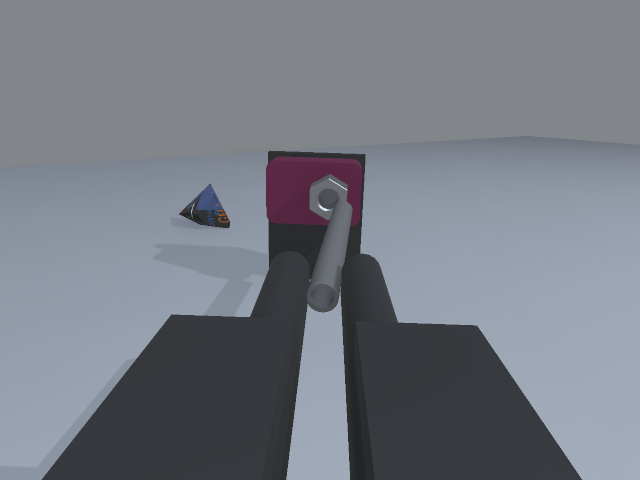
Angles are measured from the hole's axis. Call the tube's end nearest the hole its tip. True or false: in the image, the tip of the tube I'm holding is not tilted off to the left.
True

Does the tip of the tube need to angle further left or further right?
Further left

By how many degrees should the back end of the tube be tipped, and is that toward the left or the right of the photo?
3°, toward the right.

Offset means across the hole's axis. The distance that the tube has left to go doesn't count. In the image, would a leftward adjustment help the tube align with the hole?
Yes

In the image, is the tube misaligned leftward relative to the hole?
No

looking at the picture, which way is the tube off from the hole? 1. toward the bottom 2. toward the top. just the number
1
